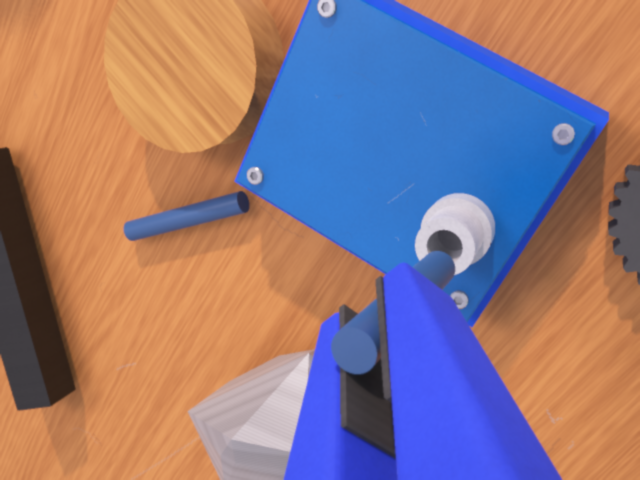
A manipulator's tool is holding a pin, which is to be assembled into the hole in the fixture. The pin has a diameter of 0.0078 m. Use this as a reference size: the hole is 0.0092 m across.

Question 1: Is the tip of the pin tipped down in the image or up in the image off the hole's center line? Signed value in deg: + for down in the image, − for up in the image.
3
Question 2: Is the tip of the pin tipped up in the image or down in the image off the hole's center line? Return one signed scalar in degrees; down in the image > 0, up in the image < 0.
3
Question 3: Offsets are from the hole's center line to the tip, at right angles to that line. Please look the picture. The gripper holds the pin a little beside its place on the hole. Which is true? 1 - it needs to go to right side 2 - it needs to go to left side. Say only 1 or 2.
2
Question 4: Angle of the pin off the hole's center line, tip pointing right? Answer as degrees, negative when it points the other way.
3
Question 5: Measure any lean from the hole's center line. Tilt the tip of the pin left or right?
Left
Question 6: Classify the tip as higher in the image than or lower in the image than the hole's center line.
Higher
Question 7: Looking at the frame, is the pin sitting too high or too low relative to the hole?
Too high
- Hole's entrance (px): (444, 247)
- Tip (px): (438, 267)
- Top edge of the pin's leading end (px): (439, 251)
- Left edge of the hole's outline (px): (426, 245)
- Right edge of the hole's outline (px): (462, 249)
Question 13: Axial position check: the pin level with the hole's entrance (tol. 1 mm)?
No
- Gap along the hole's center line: 0.0201 m
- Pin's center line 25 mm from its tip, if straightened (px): (409, 307)
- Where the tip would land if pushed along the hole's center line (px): (456, 243)
